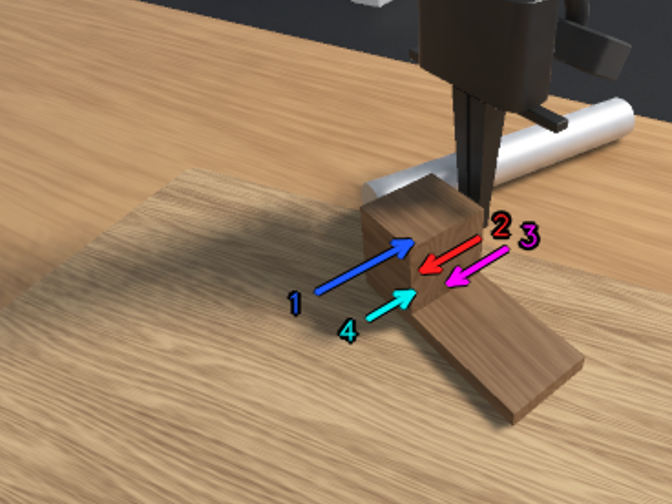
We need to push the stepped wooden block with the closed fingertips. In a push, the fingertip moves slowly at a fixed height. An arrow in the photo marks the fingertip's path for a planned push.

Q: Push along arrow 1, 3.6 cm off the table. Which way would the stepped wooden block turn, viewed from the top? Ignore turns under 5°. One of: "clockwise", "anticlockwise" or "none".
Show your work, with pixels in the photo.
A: The push goes from [317, 292] to [410, 242].
In the photo, it goes mostly right.
The center of mass is at [437, 267]. Projected to the push's height, it's at [437, 248].
The push's line passes above the center of mass.
Pushing right, above the center of mass, turns it clockwise.
Answer: clockwise
